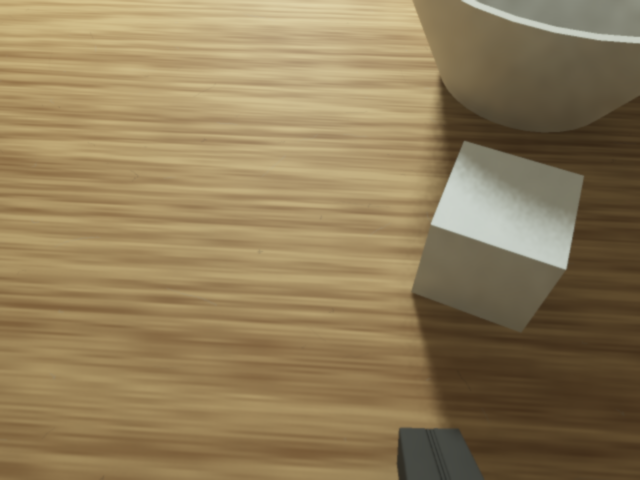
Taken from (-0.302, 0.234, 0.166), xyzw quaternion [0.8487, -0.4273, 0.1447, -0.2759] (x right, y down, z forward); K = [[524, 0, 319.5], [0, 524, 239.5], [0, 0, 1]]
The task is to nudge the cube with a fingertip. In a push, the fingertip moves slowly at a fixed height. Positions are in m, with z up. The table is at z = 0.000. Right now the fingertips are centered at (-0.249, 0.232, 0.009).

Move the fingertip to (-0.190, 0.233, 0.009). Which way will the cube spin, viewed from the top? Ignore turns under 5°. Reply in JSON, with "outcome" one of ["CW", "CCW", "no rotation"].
{"outcome": "CCW"}
